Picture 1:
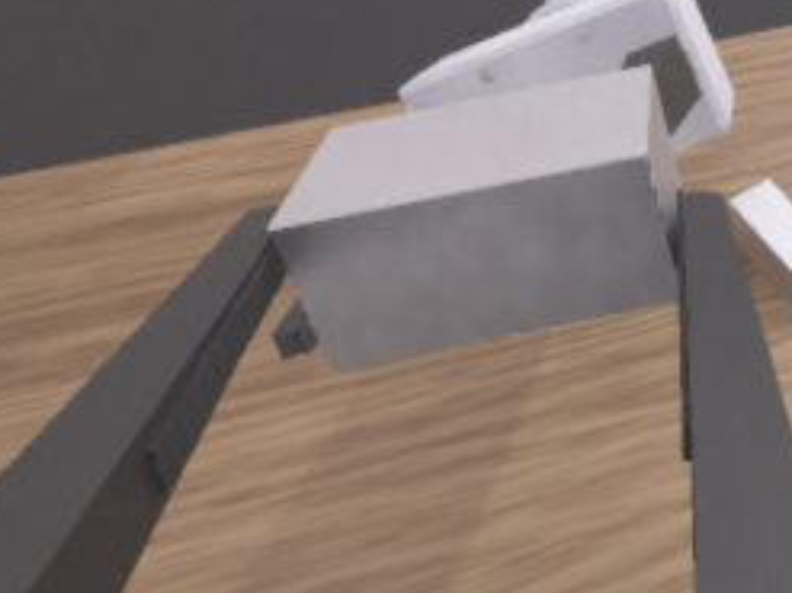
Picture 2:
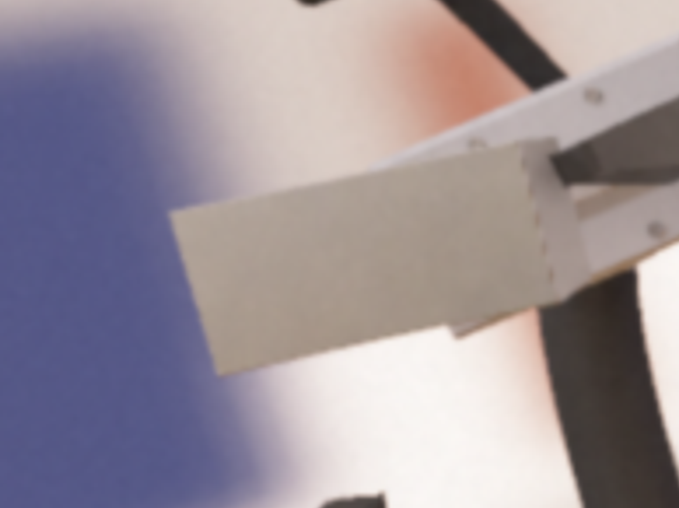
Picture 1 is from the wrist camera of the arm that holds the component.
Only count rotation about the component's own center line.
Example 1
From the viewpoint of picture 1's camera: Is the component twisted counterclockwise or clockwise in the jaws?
counterclockwise
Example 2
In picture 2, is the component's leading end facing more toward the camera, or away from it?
toward
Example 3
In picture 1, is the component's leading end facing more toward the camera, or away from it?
away
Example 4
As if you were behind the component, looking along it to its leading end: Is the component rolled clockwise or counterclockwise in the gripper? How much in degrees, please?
counterclockwise, 12°
